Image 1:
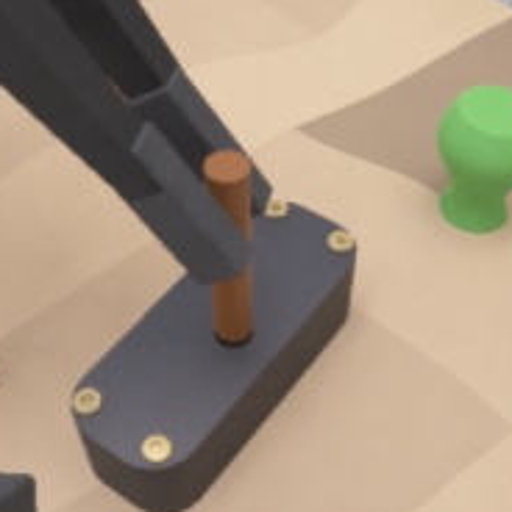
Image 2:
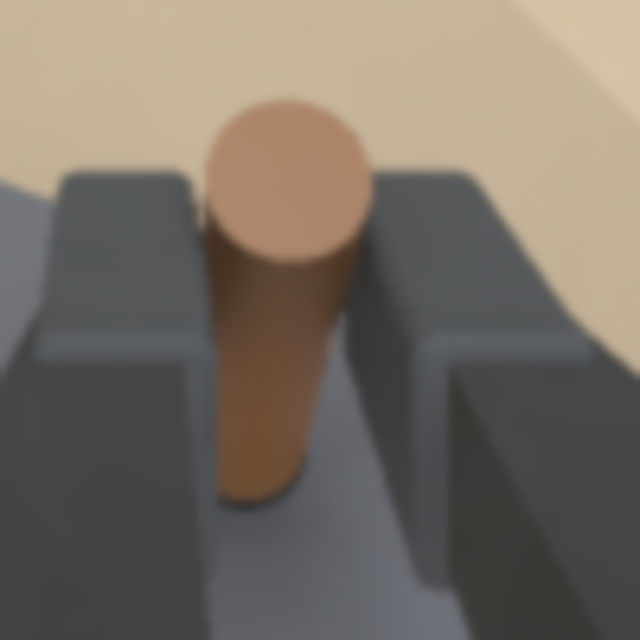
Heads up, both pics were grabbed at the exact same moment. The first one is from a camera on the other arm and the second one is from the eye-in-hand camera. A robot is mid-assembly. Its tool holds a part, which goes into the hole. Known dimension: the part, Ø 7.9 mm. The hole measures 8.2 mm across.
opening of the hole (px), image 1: (233, 331)
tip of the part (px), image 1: (233, 326)
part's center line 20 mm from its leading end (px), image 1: (231, 264)
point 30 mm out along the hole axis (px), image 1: (229, 235)
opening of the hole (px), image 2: (243, 445)
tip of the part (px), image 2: (245, 436)
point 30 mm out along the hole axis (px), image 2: (268, 296)
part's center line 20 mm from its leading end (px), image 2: (260, 342)
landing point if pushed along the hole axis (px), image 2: (243, 443)
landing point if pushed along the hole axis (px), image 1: (234, 332)
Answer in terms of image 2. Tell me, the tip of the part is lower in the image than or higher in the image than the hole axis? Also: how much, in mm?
0.1 mm higher
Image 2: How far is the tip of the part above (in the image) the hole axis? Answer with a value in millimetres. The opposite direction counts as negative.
+0.1
